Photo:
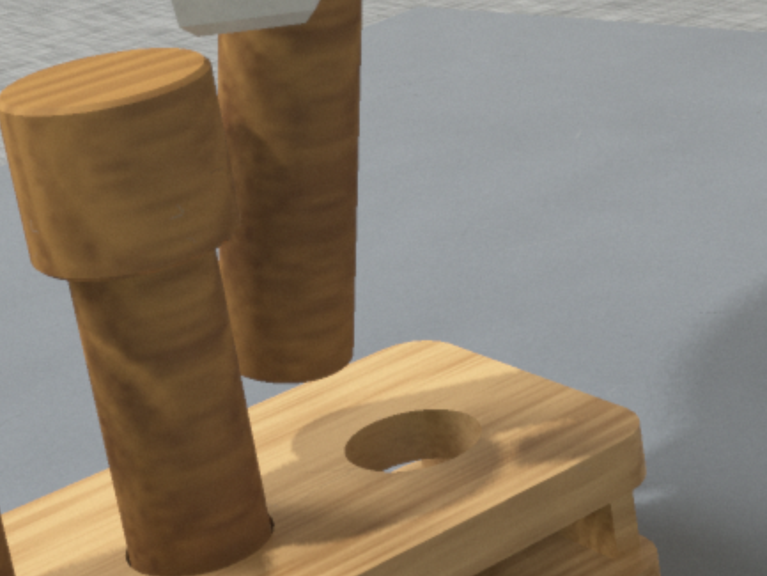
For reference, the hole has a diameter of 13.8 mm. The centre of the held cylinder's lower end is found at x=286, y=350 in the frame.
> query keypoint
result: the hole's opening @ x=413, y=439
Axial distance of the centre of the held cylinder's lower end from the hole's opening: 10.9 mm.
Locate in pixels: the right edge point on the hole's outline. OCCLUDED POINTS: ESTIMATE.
x=481, y=426
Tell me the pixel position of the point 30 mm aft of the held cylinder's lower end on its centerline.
x=289, y=65
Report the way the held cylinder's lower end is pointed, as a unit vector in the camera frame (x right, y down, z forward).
[-0.06, 0.92, 0.40]
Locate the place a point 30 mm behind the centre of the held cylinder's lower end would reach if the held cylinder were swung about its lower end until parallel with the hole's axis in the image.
x=231, y=58
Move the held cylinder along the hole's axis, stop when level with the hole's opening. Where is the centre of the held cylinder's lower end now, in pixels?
x=305, y=450
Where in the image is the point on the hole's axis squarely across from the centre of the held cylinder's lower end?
x=395, y=339
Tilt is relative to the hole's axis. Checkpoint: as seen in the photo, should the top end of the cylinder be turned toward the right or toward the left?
left
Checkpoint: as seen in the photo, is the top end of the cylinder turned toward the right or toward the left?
right
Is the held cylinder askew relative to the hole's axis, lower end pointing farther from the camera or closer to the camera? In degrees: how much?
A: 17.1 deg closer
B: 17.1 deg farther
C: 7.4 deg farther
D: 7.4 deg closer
C
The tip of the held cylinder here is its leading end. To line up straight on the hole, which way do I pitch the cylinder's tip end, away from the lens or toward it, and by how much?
Toward the lens, 7.4°
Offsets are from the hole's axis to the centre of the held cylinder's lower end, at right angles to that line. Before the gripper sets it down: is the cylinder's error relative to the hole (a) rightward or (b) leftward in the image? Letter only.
b
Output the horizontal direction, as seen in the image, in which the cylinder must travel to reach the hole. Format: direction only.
right
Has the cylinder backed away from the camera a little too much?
Yes
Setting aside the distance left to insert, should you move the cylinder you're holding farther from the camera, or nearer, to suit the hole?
Nearer
